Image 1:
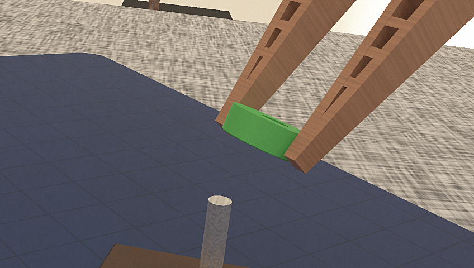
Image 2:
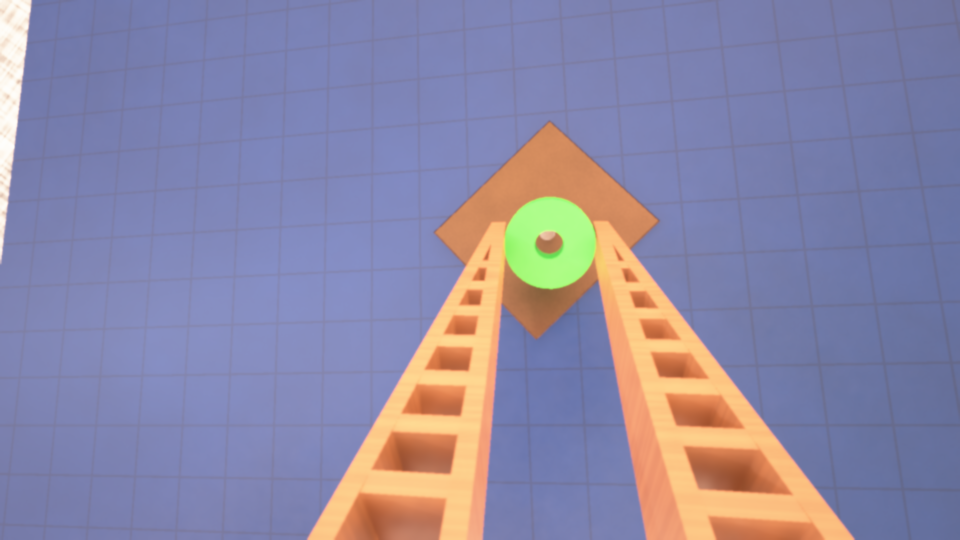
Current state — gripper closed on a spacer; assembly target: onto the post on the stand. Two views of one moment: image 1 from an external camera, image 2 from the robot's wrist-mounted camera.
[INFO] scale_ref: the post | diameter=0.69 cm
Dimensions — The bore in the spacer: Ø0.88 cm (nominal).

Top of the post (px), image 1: [220, 200]
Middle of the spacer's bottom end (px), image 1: [264, 146]
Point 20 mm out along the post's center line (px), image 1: [229, 135]
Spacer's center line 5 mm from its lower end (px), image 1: [271, 131]
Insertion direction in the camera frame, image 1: [-0.14, 0.94, 0.31]
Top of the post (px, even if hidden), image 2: [549, 211]
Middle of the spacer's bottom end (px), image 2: [549, 240]
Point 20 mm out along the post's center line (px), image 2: [550, 194]
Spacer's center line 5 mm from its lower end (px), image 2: [549, 242]
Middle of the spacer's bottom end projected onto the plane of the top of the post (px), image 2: [548, 248]
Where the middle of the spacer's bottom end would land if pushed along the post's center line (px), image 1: [256, 193]
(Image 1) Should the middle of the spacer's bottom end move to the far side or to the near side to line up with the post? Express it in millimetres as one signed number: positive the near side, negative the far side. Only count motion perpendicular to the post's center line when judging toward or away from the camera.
+8.7
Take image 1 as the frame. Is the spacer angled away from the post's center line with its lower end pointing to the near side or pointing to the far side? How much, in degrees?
13.0° to the near side
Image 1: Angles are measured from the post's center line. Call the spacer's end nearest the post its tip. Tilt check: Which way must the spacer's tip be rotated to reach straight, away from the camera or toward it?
The tip must be rotated 13.0° away from the camera.
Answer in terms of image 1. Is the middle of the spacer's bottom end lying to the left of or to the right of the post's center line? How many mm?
10.4 mm right
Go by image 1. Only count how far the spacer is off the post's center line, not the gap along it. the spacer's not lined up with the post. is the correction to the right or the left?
to the left
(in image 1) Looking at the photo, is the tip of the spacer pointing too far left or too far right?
It's pointing too far left.
